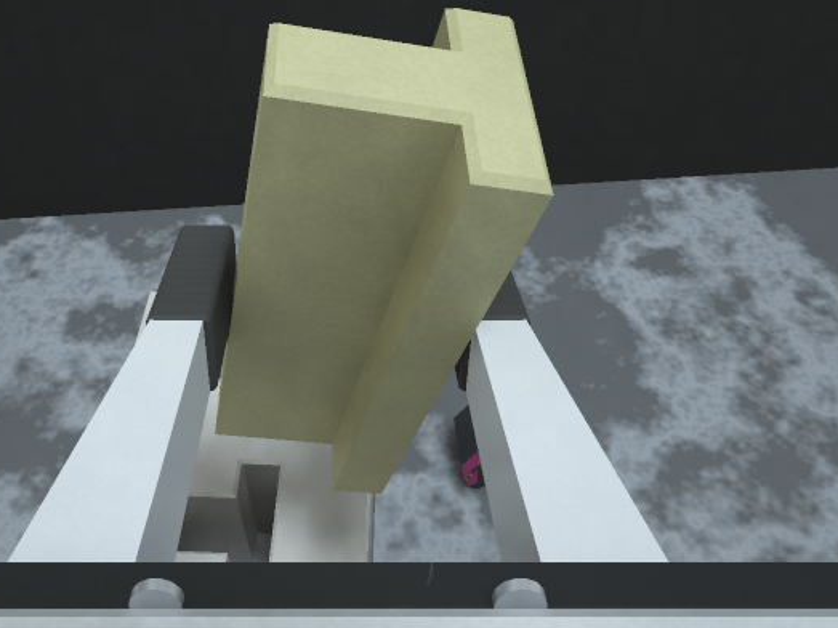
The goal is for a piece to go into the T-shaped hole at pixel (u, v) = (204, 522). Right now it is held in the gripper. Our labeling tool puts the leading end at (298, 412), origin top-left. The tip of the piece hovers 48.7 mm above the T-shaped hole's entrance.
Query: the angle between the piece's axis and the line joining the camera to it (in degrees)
29.1°
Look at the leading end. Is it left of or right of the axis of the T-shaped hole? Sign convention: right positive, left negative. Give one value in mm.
27
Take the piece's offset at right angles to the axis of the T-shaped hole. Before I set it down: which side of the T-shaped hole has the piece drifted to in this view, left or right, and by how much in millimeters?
Right, 27 millimeters
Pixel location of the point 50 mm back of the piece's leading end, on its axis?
(341, 274)
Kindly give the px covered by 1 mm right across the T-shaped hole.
3.9
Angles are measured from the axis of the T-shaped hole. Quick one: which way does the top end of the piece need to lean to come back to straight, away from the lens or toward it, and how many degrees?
Away from the lens, 7.8°
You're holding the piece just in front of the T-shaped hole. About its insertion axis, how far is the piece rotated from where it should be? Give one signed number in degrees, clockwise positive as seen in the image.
-3.8°
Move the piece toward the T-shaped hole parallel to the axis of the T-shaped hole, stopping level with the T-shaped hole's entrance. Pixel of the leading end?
(310, 514)
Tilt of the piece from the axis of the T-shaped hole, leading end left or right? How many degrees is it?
left, 10.5°
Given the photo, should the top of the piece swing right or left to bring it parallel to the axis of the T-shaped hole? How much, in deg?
left, 10.5°
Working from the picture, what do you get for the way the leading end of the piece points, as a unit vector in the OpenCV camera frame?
[-0.18, 0.61, 0.77]
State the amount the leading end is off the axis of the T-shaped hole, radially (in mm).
28 mm
